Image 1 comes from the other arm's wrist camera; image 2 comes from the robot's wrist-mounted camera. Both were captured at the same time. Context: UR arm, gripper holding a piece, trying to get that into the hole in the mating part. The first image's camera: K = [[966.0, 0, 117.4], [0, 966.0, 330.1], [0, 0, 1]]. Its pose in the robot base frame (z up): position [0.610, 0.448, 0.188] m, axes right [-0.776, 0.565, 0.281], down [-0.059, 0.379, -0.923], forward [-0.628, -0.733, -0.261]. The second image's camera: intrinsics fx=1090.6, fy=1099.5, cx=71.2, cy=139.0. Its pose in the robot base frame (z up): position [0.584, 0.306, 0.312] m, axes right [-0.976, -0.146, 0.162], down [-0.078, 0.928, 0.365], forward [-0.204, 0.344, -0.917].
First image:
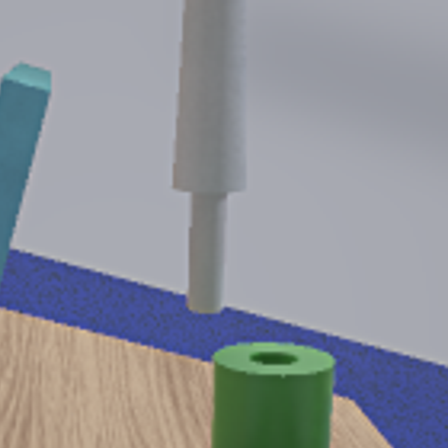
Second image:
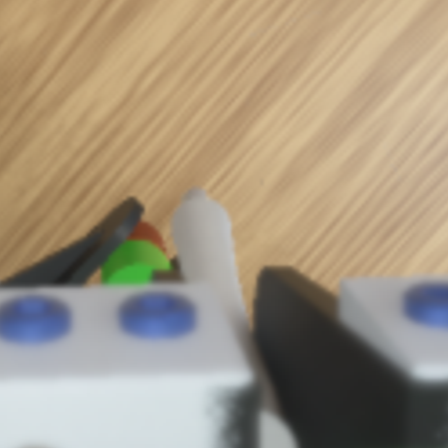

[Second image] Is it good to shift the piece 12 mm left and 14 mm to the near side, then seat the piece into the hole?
Not yet. That move goes the wrong way. Tilt the piece's back end 3° right and 2° to the near side, pivoting on its leading end. Move the piece 12 mm left and 14 mm to the far side. Then guide it straight in.
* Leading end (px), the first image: (205, 308)
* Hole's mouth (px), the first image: (273, 358)
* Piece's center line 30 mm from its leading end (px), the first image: (213, 41)
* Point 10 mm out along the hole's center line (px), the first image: (277, 259)
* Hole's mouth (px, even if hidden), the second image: (139, 301)
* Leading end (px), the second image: (195, 200)
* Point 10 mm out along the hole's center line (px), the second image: (142, 321)
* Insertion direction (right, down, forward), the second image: [0.02, -0.16, 0.99]
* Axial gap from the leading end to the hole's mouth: 1 mm
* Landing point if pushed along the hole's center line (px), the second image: (195, 199)
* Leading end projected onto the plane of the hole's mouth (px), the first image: (205, 317)
